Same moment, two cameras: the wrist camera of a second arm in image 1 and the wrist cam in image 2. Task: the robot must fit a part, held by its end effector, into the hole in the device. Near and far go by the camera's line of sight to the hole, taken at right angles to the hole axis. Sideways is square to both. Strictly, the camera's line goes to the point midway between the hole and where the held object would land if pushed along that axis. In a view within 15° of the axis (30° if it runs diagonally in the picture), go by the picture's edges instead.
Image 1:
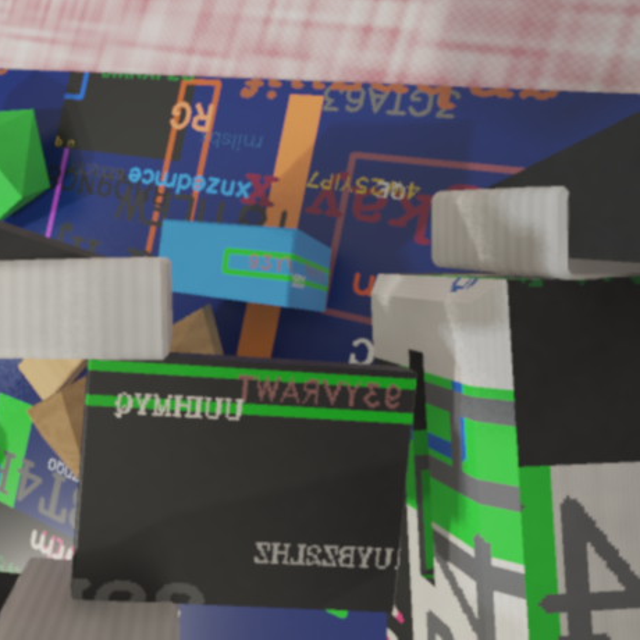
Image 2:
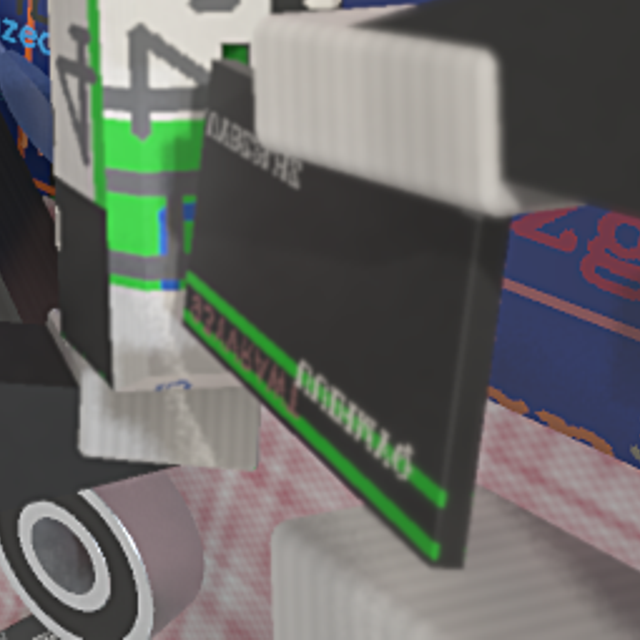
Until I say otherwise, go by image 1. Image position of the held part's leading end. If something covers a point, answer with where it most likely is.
(400, 488)
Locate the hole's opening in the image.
(421, 464)
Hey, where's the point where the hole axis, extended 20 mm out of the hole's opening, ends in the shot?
(241, 472)
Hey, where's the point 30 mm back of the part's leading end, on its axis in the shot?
(100, 472)
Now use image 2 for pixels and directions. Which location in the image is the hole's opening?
(240, 176)
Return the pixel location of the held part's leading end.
(207, 193)
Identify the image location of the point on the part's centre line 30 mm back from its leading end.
(450, 366)
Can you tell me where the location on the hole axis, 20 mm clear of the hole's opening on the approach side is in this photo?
(381, 242)
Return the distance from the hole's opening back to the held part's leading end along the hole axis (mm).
5.8 mm
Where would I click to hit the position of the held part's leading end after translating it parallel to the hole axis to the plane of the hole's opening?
(175, 176)
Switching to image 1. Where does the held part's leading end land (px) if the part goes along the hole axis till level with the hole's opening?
(456, 486)
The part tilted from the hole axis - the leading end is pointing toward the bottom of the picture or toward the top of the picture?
Down
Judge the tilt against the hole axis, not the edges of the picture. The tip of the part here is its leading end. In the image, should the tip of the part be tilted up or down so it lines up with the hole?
up
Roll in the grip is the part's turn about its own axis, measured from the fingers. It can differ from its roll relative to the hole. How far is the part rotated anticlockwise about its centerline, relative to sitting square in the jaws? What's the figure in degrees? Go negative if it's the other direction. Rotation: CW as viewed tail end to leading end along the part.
-6
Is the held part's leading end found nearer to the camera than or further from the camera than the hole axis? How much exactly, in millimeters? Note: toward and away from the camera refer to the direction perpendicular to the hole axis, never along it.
Nearer, 5.6 mm
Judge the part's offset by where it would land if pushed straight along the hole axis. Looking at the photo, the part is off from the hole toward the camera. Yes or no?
Yes
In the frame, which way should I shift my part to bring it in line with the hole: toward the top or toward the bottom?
top
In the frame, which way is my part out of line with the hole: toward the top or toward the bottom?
bottom
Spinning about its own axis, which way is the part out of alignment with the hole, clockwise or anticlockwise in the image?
It's out clockwise.
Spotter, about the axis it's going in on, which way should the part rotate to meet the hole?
Counterclockwise
